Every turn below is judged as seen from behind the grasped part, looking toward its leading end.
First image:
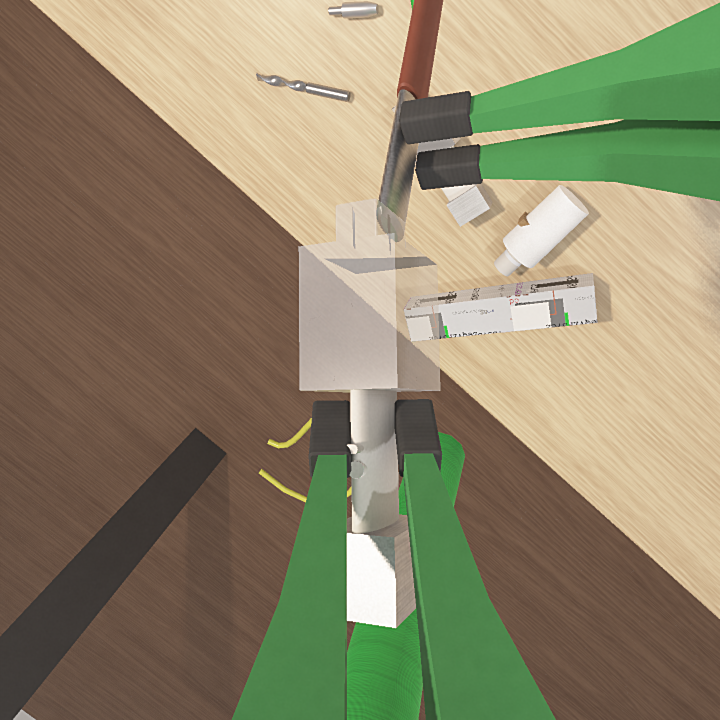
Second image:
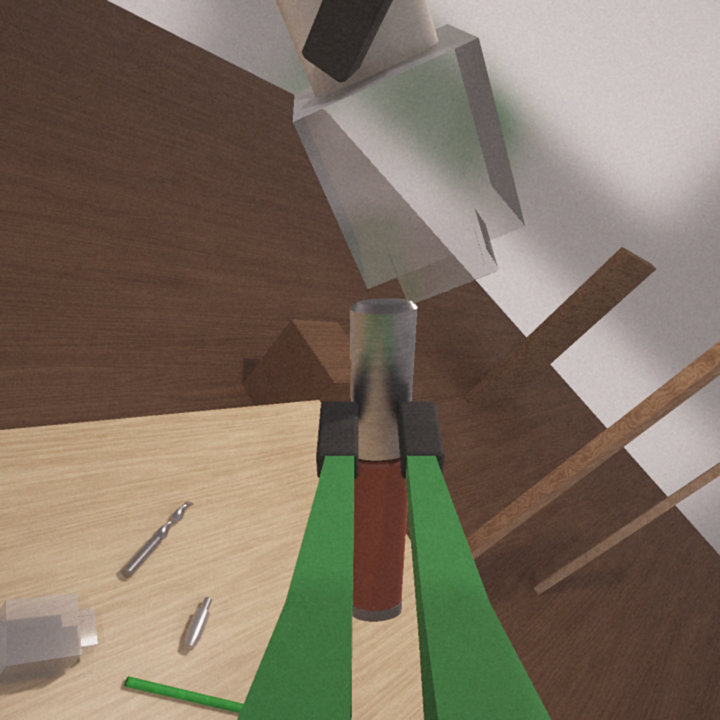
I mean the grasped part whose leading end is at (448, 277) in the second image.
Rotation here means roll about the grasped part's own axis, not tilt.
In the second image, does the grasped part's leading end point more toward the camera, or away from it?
away
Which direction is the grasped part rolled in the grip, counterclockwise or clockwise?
counterclockwise
